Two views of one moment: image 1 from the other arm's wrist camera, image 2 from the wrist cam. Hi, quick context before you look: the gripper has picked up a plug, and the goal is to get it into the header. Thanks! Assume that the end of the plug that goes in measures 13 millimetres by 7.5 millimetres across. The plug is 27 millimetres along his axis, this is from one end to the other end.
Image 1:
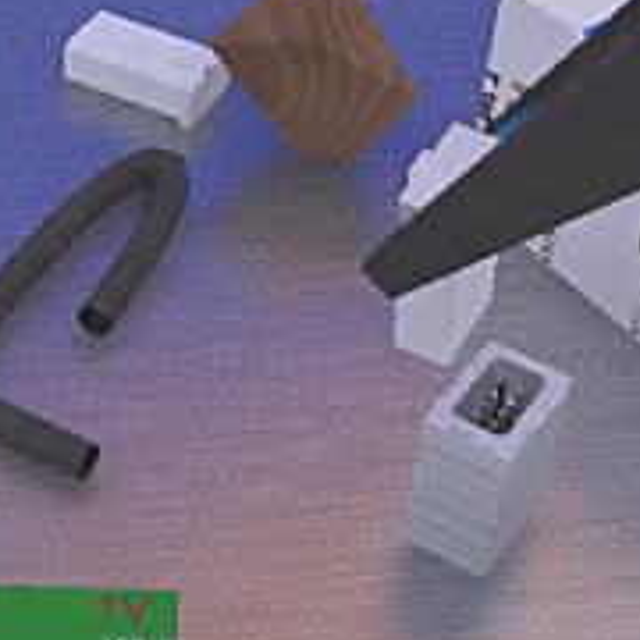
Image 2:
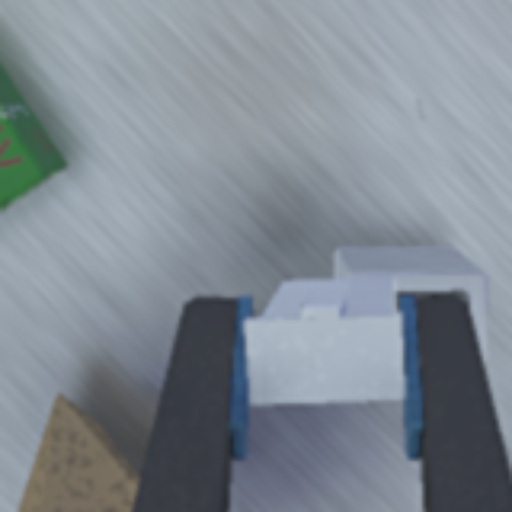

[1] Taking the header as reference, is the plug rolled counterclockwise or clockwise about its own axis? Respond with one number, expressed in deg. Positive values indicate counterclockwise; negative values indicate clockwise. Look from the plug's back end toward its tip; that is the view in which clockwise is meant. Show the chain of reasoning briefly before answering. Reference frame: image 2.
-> Across its tip, its midline runs from (282, 312) to (396, 308)
Matched to the header, that would run from (282, 310) to (396, 311)
So it's rolled about 3° counterclockwise
So: 3
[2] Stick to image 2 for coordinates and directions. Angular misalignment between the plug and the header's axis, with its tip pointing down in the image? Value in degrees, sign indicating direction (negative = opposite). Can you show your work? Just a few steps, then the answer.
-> Tip at (339, 310)
20 mm back along its center line: (329, 346)
If it were straight, that would be at (353, 349)
The difference has a component of 2.8 px up in the image
At about 9.85 px/mm, that's 2.8 / 9.85 = 0.3 mm
Its back end leans asin(0.3 / 20) = 1° that way, so its tip points down in the image
So: 1
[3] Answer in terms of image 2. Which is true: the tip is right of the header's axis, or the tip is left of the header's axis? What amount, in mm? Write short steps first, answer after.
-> Tip at (339, 310), header at (418, 321)
Gap along the axis ≈ 19.9 mm
Pushed straight in, it lands at (328, 281)
Its miss has a component of 90.1 px left
Scale that way ≈ 7.59 px/mm
Offset = 90.1 / 7.59 = 11.9 mm
So: left, 11.9 mm
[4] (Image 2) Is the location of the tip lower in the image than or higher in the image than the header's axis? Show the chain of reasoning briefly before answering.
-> Tip at (339, 310), header at (418, 321)
Gap along the axis ≈ 19.9 mm
Pushed straight in, it lands at (328, 281)
Its miss has a component of 41.4 px up in the image
Scale that way ≈ 7.44 px/mm
Offset = 41.4 / 7.44 = 5.6 mm
So: higher
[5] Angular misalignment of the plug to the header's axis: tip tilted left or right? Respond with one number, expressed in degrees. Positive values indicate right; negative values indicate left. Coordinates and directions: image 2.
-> 7
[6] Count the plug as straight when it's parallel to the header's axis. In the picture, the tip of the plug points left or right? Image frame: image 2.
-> right
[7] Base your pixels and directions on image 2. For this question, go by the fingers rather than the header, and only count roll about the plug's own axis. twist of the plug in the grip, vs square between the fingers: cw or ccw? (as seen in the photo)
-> ccw
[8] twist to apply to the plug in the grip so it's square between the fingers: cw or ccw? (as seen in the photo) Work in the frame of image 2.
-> cw
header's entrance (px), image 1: (500, 395)
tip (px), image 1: (442, 322)
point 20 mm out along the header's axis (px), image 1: (525, 287)
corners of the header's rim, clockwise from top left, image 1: (496, 354), (550, 379), (503, 439), (449, 412)
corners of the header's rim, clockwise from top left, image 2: (366, 292), (470, 289), (469, 350), (366, 353)
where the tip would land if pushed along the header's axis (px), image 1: (421, 429)
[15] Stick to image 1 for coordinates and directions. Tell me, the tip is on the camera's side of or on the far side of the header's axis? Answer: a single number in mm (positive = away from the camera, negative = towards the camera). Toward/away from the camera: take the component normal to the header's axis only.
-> -9.3
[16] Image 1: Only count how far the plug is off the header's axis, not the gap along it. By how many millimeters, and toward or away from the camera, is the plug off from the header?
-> 9.3 mm toward the camera.
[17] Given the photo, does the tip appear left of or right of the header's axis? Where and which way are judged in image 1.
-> left
